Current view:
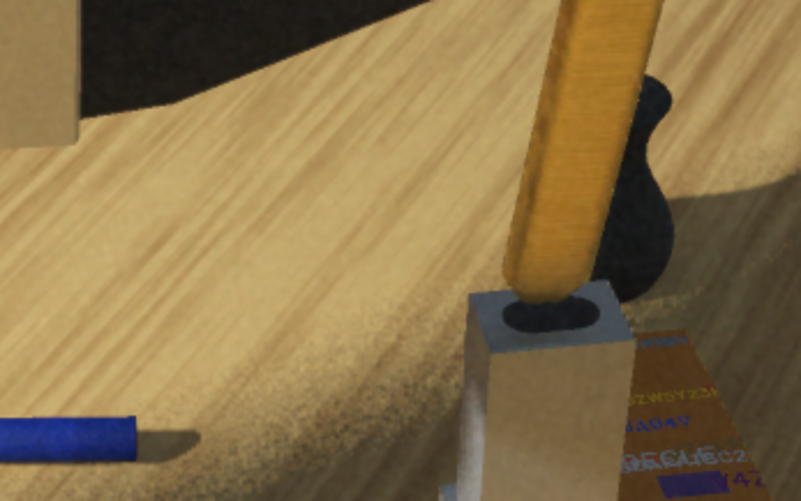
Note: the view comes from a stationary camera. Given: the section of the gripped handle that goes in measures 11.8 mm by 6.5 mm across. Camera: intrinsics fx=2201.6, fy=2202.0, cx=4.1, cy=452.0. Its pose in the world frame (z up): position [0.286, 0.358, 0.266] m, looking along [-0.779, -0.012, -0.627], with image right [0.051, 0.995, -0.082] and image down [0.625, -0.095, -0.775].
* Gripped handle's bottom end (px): x=541, y=292
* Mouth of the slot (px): x=550, y=314
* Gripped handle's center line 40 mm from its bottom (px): x=597, y=60
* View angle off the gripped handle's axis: 44.9°
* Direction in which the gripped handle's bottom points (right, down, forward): [0.02, 0.63, 0.77]
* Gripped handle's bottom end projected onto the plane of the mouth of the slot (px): x=539, y=315
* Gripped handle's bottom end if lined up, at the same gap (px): x=552, y=291

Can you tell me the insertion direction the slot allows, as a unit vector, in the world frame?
[0.00, 0.00, -1.00]

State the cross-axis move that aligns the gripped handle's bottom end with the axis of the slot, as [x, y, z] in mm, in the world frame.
[0.1, 1.6, 0.0]

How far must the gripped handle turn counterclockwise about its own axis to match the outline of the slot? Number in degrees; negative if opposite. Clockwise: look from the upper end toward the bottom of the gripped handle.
0.8

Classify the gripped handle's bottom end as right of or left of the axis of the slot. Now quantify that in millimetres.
Left, 2 mm

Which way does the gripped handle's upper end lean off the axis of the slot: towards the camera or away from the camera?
Towards

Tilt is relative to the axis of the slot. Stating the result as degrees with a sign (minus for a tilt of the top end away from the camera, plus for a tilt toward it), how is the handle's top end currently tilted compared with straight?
+10.5°

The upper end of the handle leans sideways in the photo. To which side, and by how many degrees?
Right, 6.1°
